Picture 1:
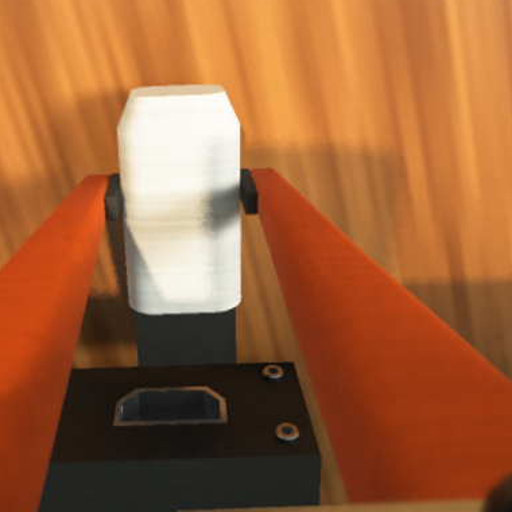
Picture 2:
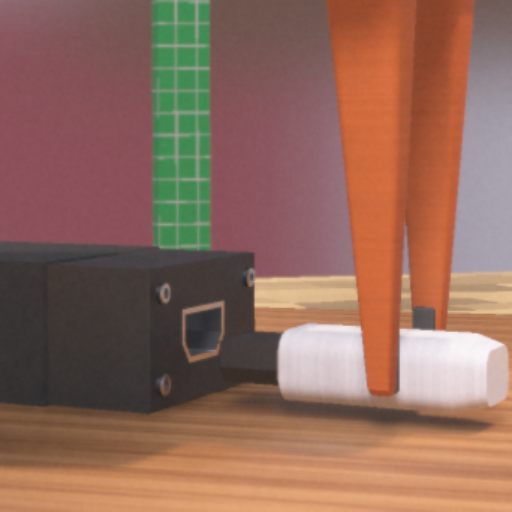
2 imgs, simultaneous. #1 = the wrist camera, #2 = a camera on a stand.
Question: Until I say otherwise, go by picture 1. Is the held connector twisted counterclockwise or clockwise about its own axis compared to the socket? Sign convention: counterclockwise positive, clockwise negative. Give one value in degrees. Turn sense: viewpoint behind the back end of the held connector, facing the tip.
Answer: +1
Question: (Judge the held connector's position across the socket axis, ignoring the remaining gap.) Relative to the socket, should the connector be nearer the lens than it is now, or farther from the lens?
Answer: Nearer
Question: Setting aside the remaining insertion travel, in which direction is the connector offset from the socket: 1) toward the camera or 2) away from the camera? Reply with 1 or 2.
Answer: 2
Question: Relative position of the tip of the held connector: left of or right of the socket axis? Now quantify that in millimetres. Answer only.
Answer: Right, 4 mm
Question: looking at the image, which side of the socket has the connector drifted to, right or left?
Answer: right
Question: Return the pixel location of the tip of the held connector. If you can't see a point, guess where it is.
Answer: (186, 353)
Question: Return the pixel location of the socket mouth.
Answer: (170, 405)
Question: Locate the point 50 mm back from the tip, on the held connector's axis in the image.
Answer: (178, 119)
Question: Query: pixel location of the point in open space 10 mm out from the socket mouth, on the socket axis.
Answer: (168, 363)
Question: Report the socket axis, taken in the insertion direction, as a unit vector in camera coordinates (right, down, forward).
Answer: [0.04, 0.95, 0.32]
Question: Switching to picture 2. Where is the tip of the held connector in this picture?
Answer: (236, 356)
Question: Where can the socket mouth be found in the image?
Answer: (203, 331)
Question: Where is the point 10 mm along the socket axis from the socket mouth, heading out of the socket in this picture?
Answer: (245, 334)
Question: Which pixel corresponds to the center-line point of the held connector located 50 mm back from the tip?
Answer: (470, 373)
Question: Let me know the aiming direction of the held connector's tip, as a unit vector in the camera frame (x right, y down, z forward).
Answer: [-0.83, 0.00, 0.56]
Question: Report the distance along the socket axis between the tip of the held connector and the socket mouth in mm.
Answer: 9 mm
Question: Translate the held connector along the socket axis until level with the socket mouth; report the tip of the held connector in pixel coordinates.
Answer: (196, 353)
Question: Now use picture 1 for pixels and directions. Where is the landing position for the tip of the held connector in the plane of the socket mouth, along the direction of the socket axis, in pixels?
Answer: (188, 391)
